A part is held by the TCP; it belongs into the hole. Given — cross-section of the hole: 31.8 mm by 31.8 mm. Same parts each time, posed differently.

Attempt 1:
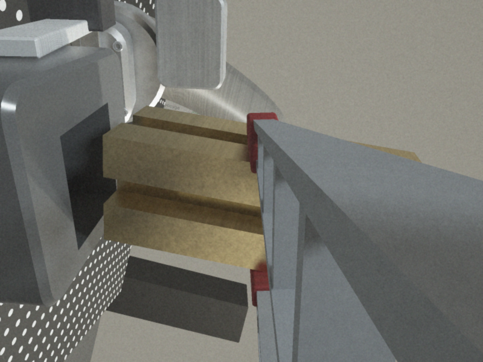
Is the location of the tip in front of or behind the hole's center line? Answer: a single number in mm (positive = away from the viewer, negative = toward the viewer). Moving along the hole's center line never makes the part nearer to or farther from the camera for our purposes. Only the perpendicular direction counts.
2.8
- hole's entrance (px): (94, 171)
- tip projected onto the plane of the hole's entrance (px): (98, 166)

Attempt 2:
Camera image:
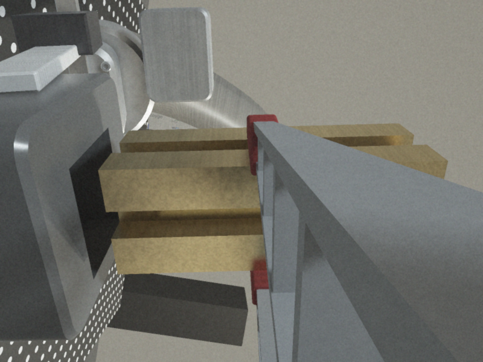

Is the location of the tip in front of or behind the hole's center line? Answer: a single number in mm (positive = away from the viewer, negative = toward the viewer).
0.0
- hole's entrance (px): (101, 198)
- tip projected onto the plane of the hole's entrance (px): (101, 198)

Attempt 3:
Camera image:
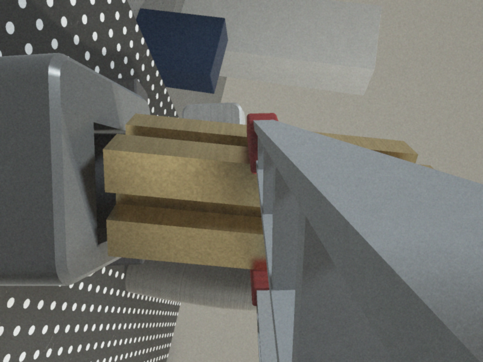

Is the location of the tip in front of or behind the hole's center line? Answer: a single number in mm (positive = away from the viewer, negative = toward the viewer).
-7.1
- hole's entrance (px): (120, 182)
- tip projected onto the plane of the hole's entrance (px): (110, 180)

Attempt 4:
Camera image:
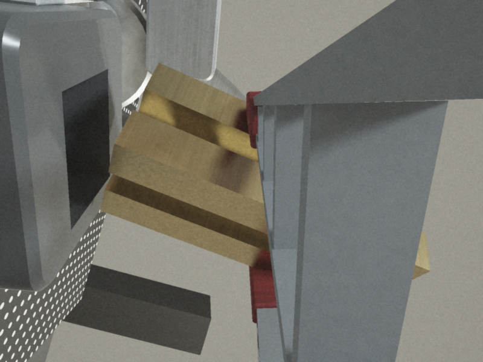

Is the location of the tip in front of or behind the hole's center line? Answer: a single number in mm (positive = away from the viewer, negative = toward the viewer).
5.4
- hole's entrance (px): (91, 142)
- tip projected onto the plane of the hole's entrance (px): (98, 134)

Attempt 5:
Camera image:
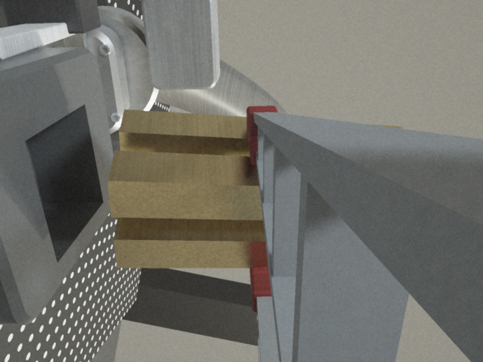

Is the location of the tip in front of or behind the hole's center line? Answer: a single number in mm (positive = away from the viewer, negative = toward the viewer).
1.0
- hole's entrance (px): (72, 177)
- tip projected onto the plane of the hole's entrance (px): (73, 187)

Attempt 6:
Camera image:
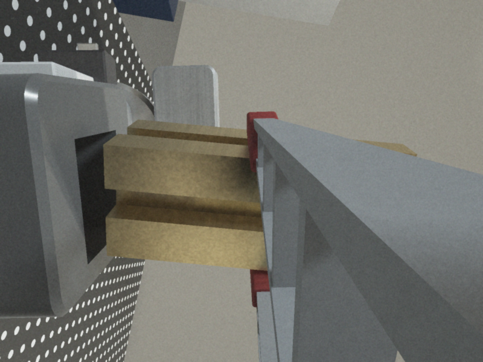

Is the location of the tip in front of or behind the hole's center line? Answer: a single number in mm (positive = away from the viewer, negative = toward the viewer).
-0.5
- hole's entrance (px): (103, 189)
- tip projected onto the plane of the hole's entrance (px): (102, 182)

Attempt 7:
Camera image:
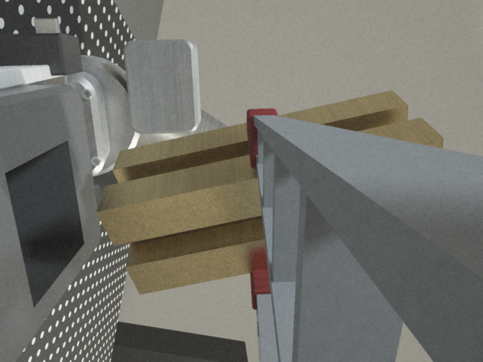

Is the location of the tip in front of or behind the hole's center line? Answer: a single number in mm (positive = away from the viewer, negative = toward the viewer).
15.0
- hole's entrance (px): (52, 215)
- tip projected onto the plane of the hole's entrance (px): (76, 221)

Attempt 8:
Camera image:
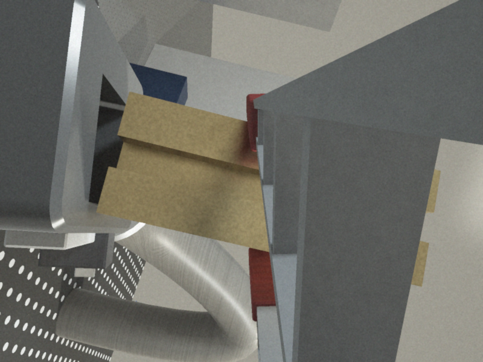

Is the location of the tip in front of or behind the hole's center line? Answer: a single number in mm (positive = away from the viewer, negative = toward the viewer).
-2.7
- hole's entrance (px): (113, 149)
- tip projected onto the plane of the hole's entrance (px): (110, 159)
